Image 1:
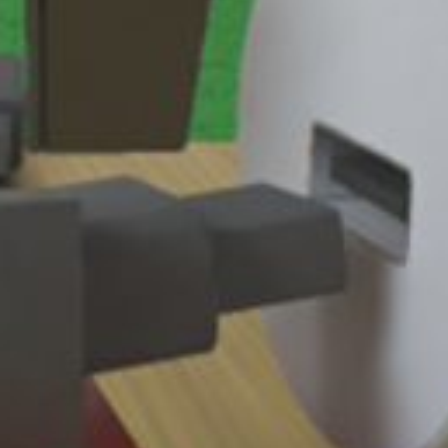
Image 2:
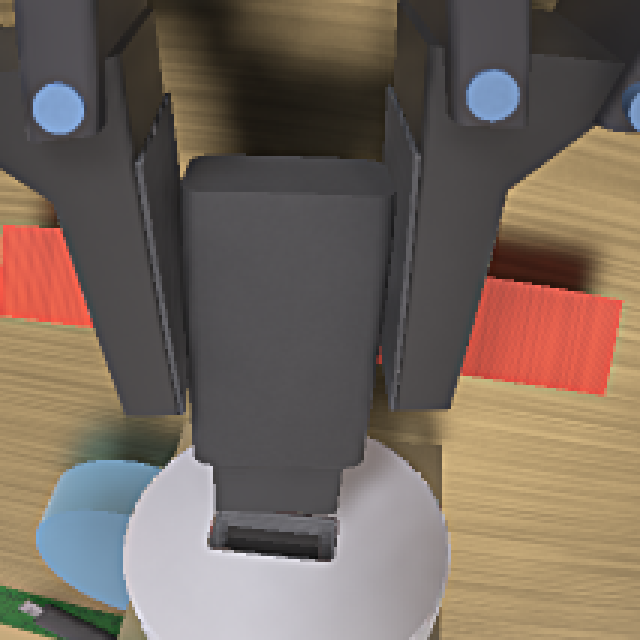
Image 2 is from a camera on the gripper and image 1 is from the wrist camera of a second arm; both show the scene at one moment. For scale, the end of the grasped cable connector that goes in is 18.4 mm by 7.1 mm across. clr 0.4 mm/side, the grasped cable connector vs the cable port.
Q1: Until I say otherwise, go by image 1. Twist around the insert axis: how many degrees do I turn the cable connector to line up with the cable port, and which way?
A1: 8°, clockwise

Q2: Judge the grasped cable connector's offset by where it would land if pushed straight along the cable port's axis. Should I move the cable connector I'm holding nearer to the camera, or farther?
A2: I should move it nearer.

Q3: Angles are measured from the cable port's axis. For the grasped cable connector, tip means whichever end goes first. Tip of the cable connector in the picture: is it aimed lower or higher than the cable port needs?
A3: higher

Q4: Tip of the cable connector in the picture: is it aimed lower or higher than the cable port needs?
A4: higher

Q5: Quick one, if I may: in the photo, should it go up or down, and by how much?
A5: Up, 3.4 mm

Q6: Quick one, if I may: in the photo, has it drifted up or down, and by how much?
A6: Down, 3.4 mm

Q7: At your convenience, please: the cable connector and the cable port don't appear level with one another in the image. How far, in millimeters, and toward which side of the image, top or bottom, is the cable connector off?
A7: Toward the bottom, 3.4 mm

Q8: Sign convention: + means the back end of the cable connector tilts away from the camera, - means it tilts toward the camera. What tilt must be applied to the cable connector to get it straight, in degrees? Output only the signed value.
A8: -4
